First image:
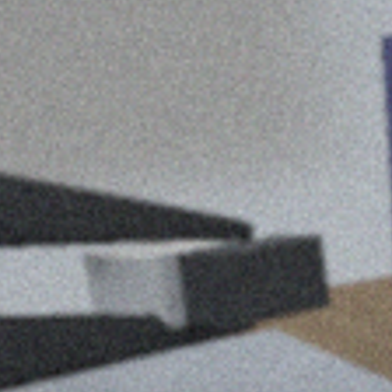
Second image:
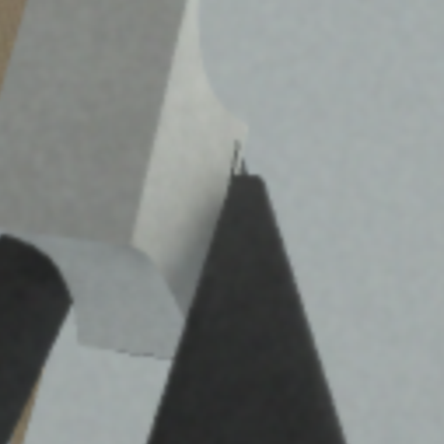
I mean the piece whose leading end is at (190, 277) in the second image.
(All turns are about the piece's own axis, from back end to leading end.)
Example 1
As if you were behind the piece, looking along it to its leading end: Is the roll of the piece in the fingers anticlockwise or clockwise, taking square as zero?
Clockwise

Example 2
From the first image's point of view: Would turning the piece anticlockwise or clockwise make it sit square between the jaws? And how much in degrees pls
Clockwise, 7°

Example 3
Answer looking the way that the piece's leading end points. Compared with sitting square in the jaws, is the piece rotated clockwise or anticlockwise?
Clockwise
